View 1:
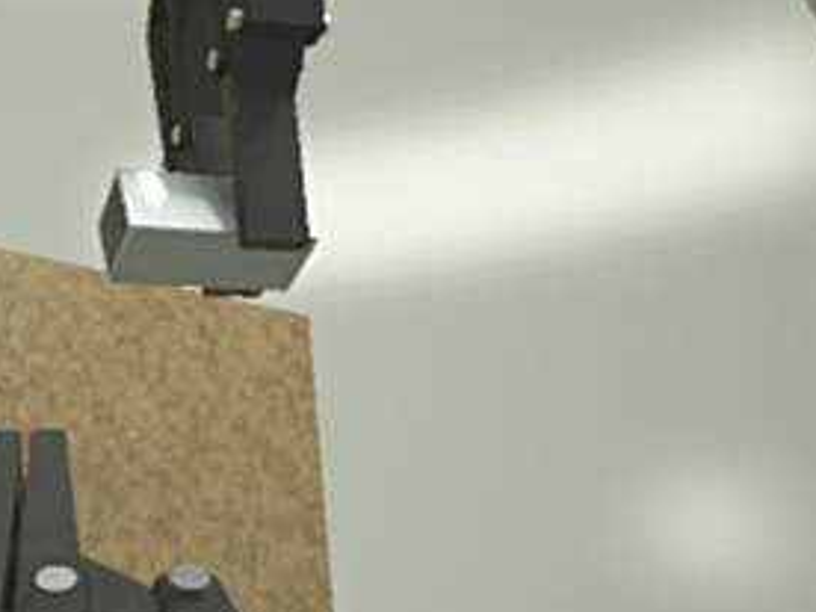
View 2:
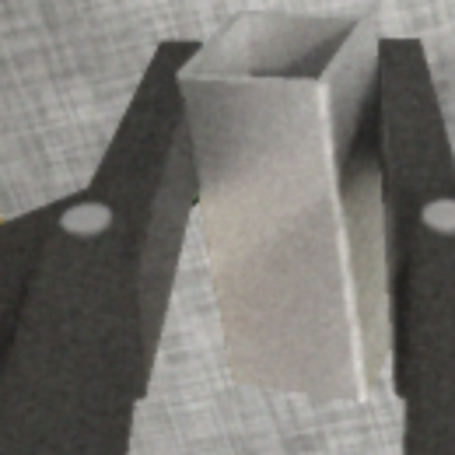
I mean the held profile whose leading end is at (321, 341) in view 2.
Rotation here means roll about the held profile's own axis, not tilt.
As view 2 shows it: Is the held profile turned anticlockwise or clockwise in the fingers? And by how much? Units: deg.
clockwise, 18°

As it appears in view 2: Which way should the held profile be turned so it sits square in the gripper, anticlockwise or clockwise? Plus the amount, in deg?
anticlockwise, 18°

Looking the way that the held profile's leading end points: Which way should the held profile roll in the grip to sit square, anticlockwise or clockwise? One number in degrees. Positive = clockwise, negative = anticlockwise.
-18
